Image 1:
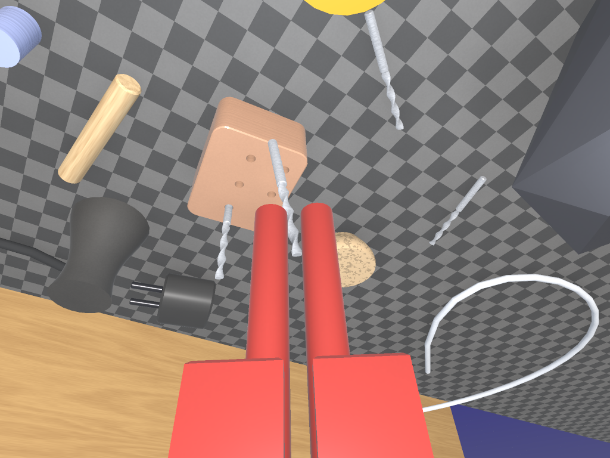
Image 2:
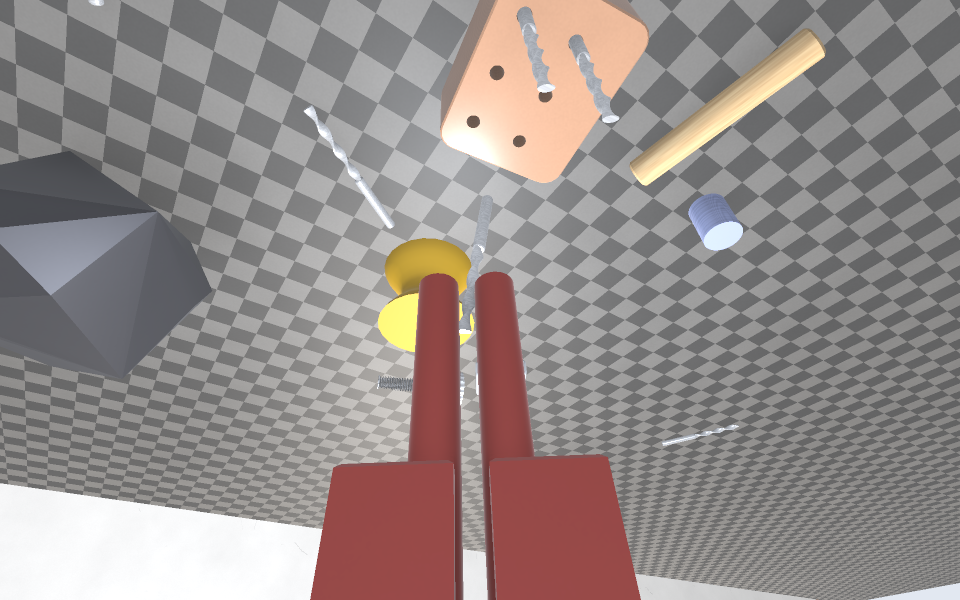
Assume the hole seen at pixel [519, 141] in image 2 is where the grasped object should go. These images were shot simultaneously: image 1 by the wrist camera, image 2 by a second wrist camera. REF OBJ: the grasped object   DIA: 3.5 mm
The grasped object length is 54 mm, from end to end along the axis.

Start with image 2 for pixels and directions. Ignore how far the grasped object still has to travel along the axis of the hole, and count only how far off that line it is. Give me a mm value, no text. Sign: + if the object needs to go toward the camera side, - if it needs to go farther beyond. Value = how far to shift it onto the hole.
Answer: 12.4

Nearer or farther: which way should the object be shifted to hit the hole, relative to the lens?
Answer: Nearer

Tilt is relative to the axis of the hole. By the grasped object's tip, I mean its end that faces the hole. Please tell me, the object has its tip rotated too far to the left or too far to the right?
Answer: Too far to the right.

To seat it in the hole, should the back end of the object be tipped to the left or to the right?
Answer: right

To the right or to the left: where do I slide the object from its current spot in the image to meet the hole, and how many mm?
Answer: To the right, 11.8 mm

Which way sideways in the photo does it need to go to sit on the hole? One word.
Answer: right

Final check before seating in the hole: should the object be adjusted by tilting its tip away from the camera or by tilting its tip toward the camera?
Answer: It should be adjusted by tilting its tip 3° toward the camera.

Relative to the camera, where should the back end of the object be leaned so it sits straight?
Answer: Away from the camera
